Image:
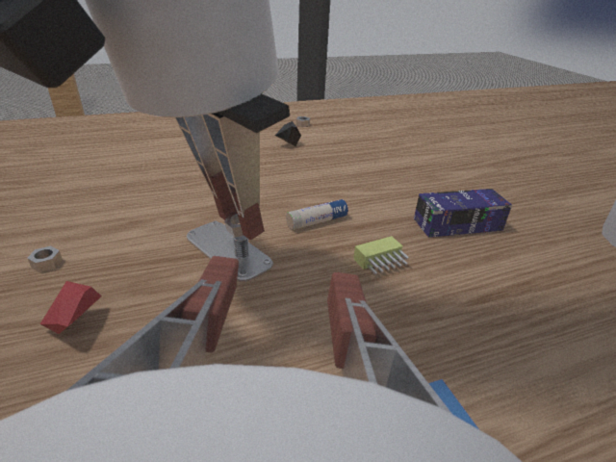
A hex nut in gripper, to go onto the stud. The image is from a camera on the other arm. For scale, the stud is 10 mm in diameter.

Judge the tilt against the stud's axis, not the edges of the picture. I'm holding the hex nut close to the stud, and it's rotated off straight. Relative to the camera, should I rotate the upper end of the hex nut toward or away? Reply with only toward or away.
away
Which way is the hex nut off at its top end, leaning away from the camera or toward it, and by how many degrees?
Toward the camera, 8°
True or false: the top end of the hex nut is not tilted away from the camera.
True
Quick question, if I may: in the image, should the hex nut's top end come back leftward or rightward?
It should come back 9° rightward.
